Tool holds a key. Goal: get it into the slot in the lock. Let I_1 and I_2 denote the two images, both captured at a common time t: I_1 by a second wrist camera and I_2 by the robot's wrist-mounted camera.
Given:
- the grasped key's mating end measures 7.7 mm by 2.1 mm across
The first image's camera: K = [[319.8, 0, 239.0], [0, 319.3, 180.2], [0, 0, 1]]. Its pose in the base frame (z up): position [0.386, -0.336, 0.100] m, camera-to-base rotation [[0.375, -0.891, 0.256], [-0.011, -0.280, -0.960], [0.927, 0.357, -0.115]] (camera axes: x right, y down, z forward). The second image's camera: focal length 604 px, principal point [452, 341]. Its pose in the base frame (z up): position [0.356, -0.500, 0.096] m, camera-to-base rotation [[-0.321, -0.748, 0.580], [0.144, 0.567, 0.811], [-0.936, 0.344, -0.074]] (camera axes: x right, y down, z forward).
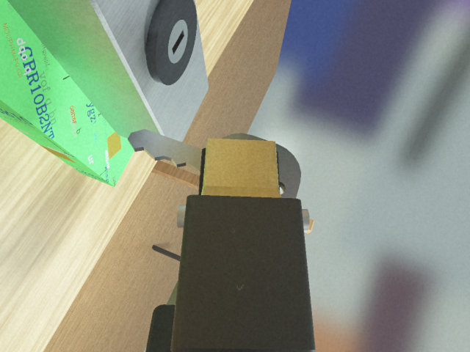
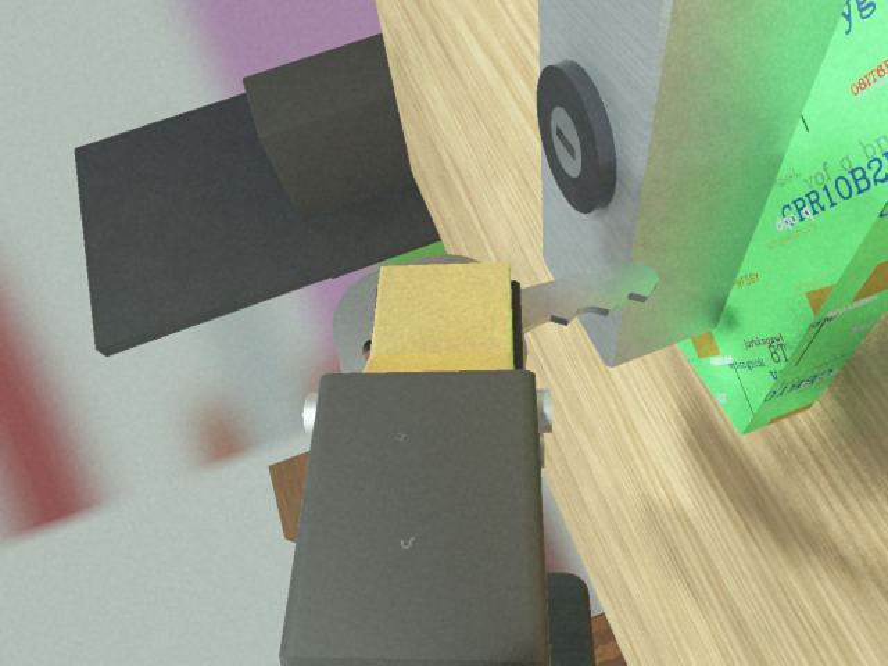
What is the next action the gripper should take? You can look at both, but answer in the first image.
Swing the key's back end 5° toward the viewer, pivoting on its tip. Twist it 8° anticlockwise, as seen from its back end. Shift the key 32 mm toward the top of the picture and 17 mm away from the viewer. Then slide it straight in.
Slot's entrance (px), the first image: [178, 42]
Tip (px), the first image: [129, 137]
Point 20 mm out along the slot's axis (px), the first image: [234, 61]
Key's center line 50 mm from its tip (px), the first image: [290, 194]
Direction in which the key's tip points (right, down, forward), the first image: [-0.94, -0.33, 0.03]
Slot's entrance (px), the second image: [565, 142]
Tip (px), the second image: [654, 277]
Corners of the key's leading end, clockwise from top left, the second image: [653, 268], [659, 280], [655, 287], [649, 275]
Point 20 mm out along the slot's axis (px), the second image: [469, 176]
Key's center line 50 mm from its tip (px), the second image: [349, 361]
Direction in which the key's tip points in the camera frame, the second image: [0.96, -0.27, 0.11]
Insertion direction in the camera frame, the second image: [0.94, -0.34, 0.07]
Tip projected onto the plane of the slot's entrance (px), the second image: [663, 274]
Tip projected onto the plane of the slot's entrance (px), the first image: [125, 135]
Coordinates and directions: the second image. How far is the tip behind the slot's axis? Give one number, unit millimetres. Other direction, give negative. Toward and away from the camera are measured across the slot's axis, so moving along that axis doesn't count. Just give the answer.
-24
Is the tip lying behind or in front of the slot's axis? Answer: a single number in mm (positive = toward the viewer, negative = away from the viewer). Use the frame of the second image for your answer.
24
